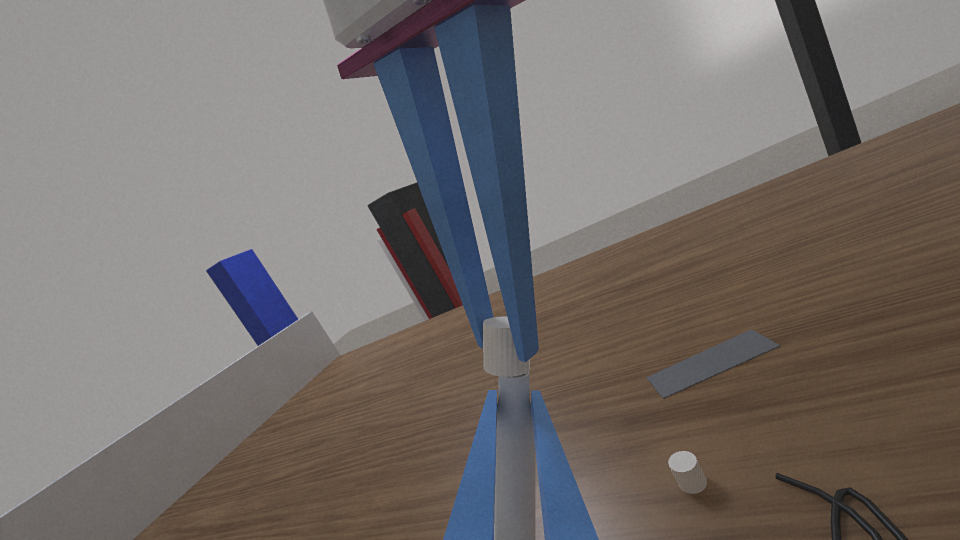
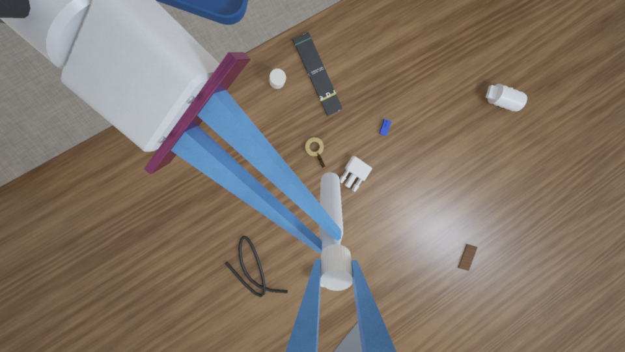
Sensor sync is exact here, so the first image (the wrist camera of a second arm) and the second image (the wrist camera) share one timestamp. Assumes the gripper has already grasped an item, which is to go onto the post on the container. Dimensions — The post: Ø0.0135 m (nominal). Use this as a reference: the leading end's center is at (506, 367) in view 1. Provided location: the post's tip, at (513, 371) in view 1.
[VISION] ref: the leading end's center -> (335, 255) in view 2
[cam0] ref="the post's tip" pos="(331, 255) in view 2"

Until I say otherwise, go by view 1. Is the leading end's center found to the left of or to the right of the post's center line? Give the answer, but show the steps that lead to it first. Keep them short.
Leading end at (506, 367), post at (513, 371)
Gap along the axis ≈ 1.2 mm
Pushed straight on, it lands at (506, 370)
Its miss has a component of 7.2 px left
Scale that way ≈ 2.3 px/mm
Offset = 7.2 / 2.3 = 3.1 mm
Final answer: Left
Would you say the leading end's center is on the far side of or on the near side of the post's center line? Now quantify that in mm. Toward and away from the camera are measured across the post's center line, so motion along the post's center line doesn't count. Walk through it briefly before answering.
View 1: leading end at (506, 367), post at (513, 371)
View 2: leading end at (335, 255), post at (331, 255)
Let g be the gap along the axis, d the offset away from view 1's camera, and s the offset to the right in view 1
s ≈ -3.1 mm
In view 1 it looks 1.5 mm out along the axis: 0.93 g + 0.36 d = 1.5
In view 2 it looks 3.0 mm across the axis (right is positive): 0.67 d - 0.74 s = 3.0
Solving: g = 1.2 mm, d = 1.1 mm
Final answer: Far side, 1.1 mm
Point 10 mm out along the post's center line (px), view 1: (513, 349)
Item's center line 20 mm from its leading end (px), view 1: (506, 323)
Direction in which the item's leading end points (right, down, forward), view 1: [0.01, 0.99, 0.12]
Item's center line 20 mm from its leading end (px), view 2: (336, 279)
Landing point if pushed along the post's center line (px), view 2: (335, 253)
